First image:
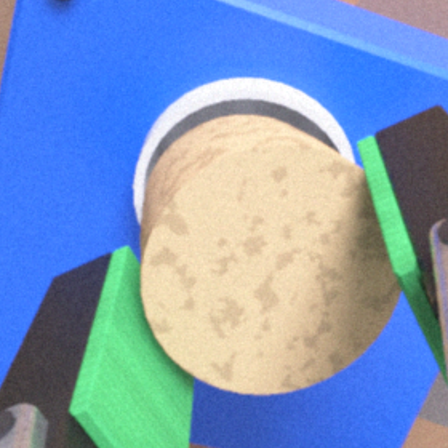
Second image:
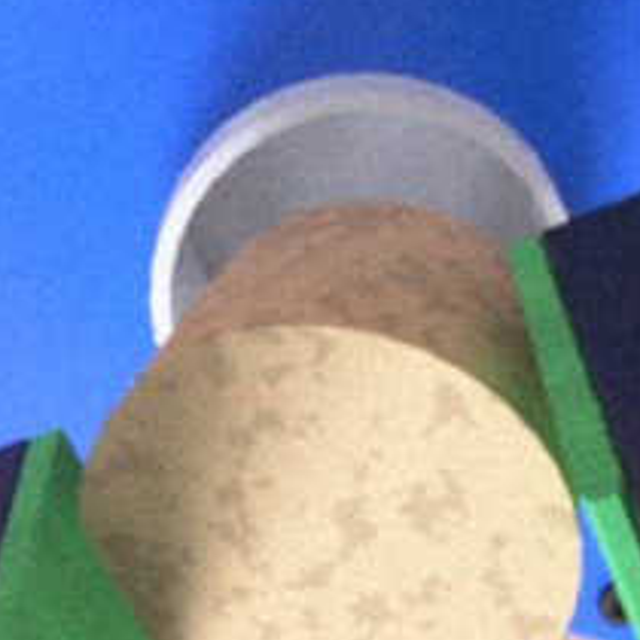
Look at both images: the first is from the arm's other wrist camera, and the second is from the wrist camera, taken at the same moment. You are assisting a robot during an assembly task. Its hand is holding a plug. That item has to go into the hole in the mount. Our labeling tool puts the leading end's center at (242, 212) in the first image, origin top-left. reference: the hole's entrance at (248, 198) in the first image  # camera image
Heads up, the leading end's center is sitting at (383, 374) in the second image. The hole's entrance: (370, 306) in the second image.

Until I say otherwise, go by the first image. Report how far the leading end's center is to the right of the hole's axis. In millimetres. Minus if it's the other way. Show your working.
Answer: Leading end at (242, 212), hole at (248, 198)
Gap along the axis ≈ 8.7 mm
Pushed straight in, it lands at (243, 187)
Its miss has a component of 5.5 px to the left
Scale that way ≈ 6.79 px/mm
Offset = 5.5 / 6.79 = 0.8 mm
=> -0.8
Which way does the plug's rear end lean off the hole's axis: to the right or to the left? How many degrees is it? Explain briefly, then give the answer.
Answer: Leading end at (242, 212)
20 mm back along its center line: (274, 267)
If it were straight, that would be at (241, 283)
The difference has a component of 32.3 px to the right
At about 8.35 px/mm, that's 32.3 / 8.35 = 3.9 mm
Its rear end leans asin(3.9 / 20) = 11° that way, so its leading end points to the left
=> Right, 11°
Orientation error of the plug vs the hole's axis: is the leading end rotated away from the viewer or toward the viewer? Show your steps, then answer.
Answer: Leading end at (242, 212)
20 mm back along its center line: (274, 267)
If it were straight, that would be at (241, 283)
The difference has a component of 13.8 px toward the viewer
At about 7.27 px/mm, that's 13.8 / 7.27 = 1.9 mm
Its rear end leans asin(1.9 / 20) = 5° that way, so its leading end points away from the viewer
=> Away
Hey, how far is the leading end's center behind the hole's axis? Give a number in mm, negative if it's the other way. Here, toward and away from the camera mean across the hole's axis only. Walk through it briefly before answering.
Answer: The first image: leading end at (242, 212), hole at (248, 198)
The second image: leading end at (383, 374), hole at (370, 306)
Let g be the gap along the axis, d the offset away from the first image's camera, and s the offset to the right in the first image
s ≈ -0.8 mm
In the first image it looks 1.9 mm out along the axis: 0.41 g + 0.91 d + 0.01 s = 1.9
In the second image it looks 5.1 mm out along the axis: 0.39 g - 0.91 d - 0.16 s = 5.1
Solving: g = 8.6 mm, d = -1.8 mm
=> -1.8
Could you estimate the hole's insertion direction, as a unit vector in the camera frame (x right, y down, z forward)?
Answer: [-0.10, -0.50, 0.86]
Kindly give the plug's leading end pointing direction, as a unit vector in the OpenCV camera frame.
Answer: [-0.30, -0.41, 0.86]
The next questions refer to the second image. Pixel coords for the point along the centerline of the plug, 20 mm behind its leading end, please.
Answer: (335, 526)
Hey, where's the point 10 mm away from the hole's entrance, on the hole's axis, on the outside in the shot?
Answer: (375, 359)
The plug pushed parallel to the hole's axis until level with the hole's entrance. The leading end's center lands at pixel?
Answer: (378, 327)
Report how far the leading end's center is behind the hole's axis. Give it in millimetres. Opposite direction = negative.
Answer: 1.8
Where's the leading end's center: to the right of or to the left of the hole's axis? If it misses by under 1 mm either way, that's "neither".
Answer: neither
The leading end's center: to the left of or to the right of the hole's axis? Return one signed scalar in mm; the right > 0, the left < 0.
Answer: 0.5
